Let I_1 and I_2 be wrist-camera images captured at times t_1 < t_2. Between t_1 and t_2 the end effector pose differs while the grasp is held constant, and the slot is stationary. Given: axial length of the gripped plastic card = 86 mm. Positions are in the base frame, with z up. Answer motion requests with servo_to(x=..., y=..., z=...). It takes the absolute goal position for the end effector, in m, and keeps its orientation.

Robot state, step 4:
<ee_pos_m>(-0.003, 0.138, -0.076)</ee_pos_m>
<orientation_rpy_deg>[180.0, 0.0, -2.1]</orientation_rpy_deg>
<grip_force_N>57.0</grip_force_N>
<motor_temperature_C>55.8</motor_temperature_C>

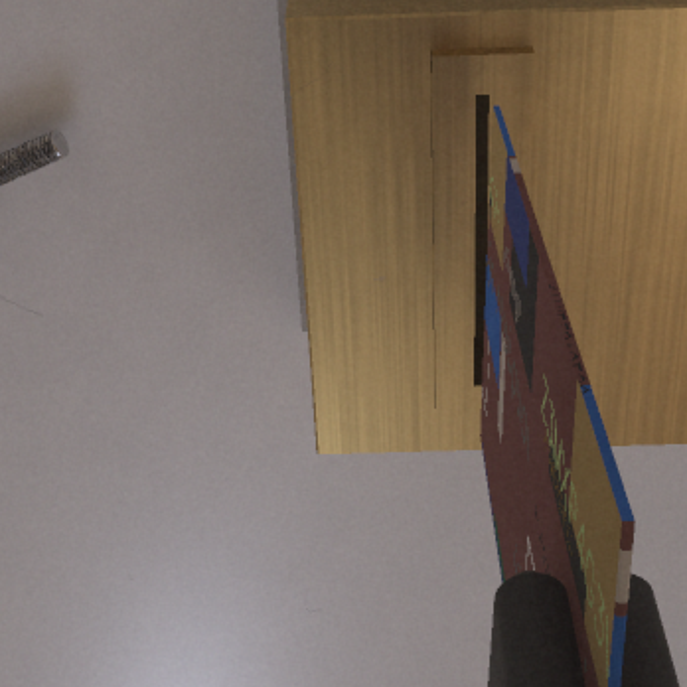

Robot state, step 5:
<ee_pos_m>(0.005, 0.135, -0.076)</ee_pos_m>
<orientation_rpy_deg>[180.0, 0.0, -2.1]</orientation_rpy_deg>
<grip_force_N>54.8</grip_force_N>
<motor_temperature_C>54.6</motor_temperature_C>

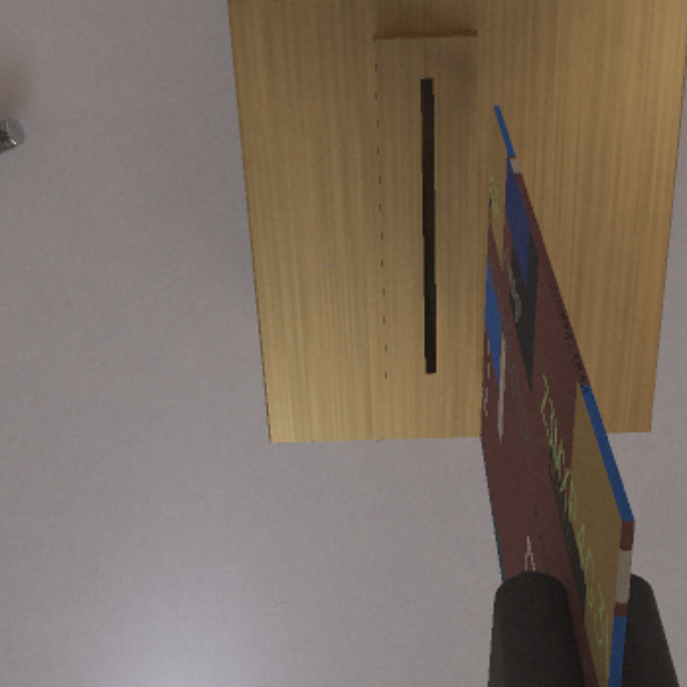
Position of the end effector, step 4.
(-0.003, 0.138, -0.076)
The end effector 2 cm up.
servo_to(x=0.005, y=0.135, z=-0.056)
